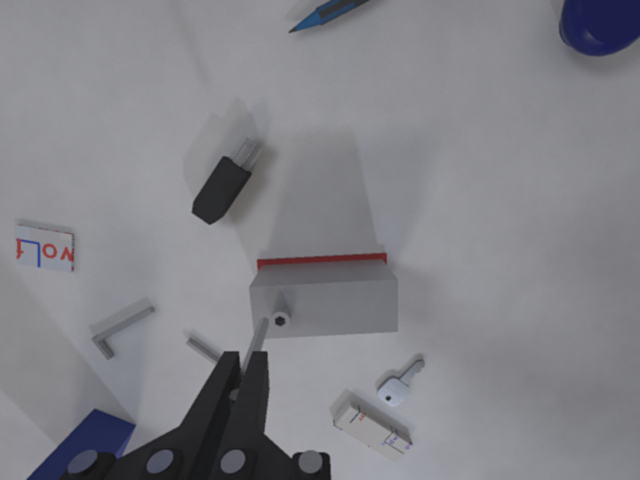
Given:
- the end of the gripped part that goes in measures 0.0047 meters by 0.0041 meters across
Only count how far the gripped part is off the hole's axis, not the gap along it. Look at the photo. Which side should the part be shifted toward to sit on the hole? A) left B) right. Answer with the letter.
B
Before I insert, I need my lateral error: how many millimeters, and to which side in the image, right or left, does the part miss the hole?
6.7 mm, left
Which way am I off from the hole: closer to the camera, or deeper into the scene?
Closer to the camera.
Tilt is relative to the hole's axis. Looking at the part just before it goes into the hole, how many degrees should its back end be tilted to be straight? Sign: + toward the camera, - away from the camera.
+4°
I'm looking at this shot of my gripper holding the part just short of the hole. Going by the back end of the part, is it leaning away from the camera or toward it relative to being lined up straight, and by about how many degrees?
Away from the camera, 4°
